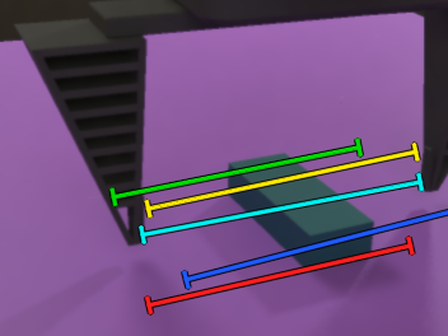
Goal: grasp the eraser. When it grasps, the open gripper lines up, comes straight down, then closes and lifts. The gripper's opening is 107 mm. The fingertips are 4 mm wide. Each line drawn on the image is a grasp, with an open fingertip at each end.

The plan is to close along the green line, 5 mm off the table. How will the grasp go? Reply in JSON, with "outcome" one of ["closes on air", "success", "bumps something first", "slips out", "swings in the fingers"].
{"outcome": "closes on air"}
